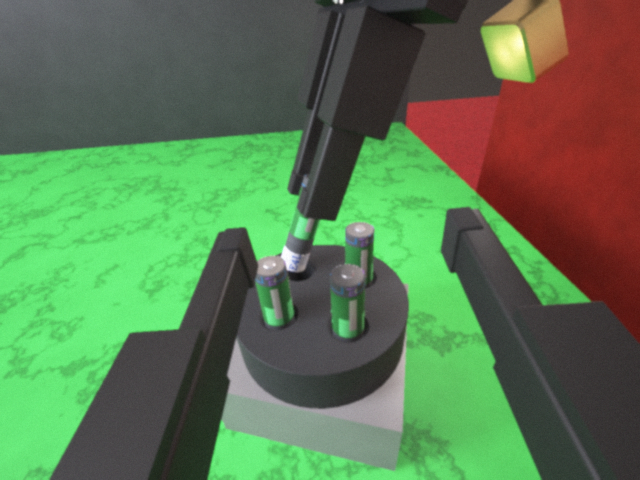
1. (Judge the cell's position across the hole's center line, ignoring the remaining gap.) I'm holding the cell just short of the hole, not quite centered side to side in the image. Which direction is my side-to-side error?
Leftward.
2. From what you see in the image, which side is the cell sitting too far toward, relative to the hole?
The left
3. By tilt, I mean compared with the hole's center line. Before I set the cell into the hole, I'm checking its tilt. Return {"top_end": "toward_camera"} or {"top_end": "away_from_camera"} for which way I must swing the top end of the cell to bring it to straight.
{"top_end": "toward_camera"}
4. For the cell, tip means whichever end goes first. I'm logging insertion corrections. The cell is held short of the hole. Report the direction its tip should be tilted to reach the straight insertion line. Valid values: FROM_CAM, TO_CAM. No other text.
FROM_CAM
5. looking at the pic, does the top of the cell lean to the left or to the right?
right
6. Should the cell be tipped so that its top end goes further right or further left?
left
